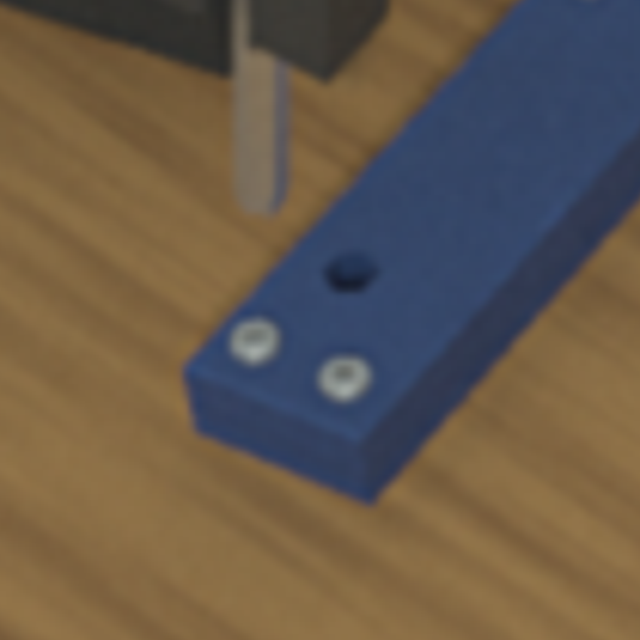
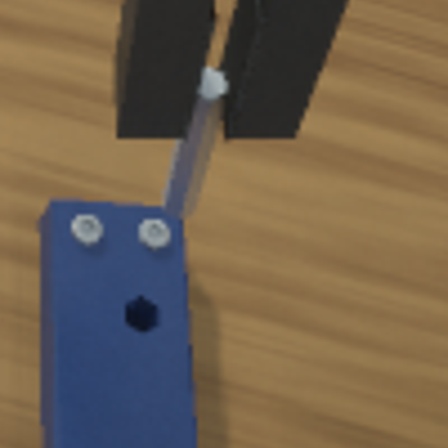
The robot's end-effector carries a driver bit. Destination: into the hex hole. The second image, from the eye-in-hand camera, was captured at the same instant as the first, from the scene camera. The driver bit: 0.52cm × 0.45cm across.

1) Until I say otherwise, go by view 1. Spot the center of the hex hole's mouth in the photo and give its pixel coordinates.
[351, 272]
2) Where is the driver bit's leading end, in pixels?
[261, 198]
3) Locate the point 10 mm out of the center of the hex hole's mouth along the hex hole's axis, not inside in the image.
[339, 201]
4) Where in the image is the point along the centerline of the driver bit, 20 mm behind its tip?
[261, 65]
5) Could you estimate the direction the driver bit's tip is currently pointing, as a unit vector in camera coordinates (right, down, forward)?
[-0.12, 0.57, 0.81]
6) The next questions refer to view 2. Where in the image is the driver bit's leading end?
[178, 205]
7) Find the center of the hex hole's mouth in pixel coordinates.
[141, 315]
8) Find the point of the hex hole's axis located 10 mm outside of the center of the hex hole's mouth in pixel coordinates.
[159, 292]
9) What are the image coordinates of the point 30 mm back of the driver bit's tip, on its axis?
[203, 106]
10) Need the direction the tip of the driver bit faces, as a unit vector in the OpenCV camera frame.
[0.00, 0.49, 0.87]
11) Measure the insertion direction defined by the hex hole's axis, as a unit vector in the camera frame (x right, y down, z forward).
[-0.17, 0.46, 0.87]
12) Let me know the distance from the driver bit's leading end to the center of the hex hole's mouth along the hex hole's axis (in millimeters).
18.7 mm
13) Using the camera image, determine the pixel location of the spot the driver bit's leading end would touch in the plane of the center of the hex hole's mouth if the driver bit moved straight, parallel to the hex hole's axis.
[144, 252]
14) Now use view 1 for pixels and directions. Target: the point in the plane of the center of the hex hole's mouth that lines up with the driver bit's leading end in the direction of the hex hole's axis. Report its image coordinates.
[285, 333]
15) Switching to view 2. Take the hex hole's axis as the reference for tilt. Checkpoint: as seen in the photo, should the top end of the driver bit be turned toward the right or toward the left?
right
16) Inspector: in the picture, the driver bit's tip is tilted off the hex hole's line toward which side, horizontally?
Right
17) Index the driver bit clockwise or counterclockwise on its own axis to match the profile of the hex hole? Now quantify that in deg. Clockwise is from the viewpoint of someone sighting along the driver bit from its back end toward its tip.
Can't tell exactly from this view: probably between 20° clockwise and 13° counterclockwise. I'd look again from closer, or from another side.
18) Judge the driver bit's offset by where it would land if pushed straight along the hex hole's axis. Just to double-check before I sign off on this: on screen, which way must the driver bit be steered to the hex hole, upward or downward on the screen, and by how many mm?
Downward, 10.2 mm
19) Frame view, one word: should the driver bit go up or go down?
down
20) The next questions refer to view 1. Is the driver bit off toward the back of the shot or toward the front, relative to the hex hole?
Toward the front
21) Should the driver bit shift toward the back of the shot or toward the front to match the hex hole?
Toward the back
